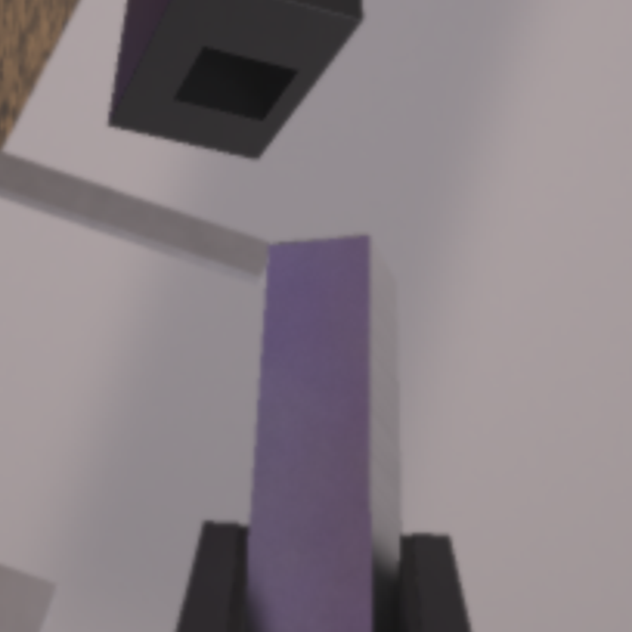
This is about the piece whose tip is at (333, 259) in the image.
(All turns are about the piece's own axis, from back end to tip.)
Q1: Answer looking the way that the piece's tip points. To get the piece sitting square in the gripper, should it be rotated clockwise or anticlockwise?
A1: Clockwise
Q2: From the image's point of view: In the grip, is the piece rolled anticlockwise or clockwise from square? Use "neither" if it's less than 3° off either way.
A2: Anticlockwise
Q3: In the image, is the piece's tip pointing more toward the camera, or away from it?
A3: Away
